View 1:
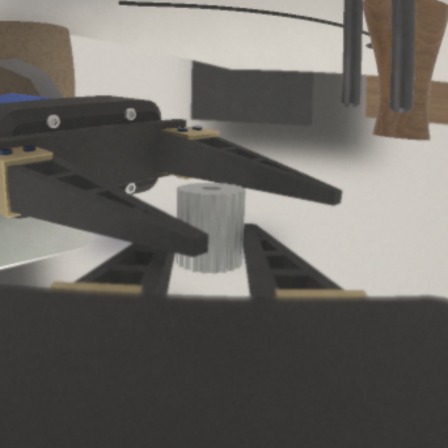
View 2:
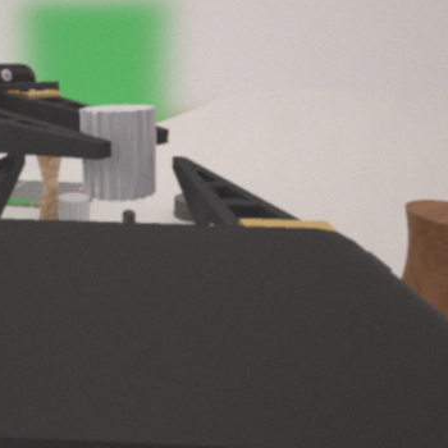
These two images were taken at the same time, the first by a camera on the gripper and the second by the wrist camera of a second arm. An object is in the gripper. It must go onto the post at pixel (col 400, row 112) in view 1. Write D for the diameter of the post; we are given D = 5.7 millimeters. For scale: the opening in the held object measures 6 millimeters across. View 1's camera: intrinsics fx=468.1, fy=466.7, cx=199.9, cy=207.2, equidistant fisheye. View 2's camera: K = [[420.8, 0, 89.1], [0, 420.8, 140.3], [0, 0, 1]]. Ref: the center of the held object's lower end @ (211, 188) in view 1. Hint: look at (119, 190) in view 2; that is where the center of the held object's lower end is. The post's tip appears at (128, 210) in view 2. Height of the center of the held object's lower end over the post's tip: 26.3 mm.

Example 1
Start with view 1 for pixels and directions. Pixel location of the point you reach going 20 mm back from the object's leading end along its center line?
(209, 251)
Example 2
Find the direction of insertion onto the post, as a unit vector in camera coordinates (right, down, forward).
[0.02, -0.97, -0.24]
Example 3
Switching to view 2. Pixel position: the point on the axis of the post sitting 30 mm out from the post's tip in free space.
(128, 141)
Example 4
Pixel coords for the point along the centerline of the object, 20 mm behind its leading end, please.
(118, 120)
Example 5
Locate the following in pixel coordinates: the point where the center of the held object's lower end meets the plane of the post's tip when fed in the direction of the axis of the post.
(119, 275)
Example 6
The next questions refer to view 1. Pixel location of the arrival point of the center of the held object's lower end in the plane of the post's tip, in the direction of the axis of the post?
(213, 100)
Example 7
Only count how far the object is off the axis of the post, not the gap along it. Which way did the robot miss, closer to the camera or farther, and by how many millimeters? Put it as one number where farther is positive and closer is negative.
+25.6 mm
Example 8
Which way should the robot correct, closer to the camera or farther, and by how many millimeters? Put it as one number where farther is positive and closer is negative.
-25.6 mm
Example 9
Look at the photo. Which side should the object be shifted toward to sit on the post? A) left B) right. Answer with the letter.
B
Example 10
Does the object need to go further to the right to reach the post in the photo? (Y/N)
Y
